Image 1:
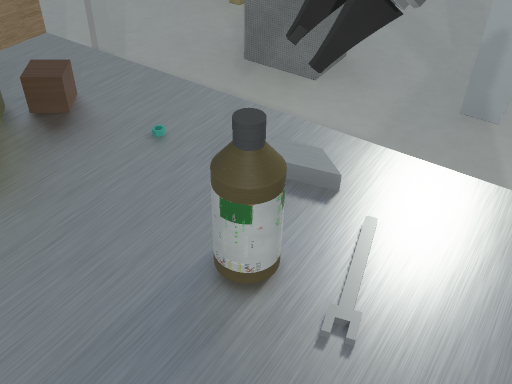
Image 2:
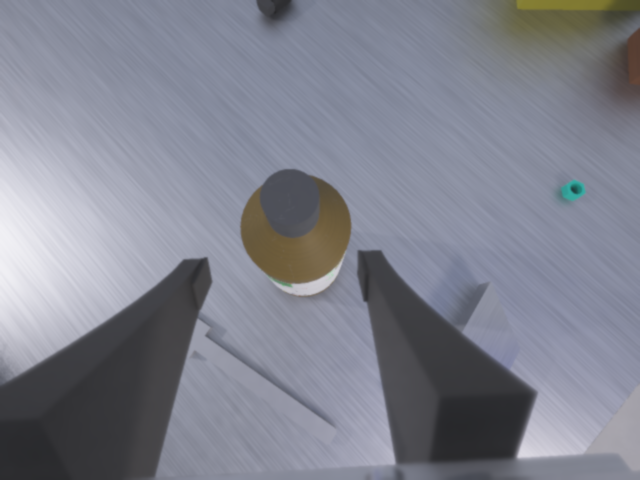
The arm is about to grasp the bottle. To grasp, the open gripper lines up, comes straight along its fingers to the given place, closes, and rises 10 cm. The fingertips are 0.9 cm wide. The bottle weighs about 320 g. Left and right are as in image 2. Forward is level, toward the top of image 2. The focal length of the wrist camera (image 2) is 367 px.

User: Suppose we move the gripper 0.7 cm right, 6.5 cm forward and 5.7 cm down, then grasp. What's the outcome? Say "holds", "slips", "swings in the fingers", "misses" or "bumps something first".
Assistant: slips

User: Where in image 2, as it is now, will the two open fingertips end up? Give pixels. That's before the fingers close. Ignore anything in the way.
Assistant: (265, 159) and (356, 155)

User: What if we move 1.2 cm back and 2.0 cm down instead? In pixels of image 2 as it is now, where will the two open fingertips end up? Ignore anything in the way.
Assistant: (224, 310) and (352, 304)

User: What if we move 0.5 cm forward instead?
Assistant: (211, 253) and (356, 246)

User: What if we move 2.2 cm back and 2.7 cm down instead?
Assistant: (227, 338) and (351, 332)

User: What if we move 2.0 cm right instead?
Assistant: (274, 269) and (420, 262)
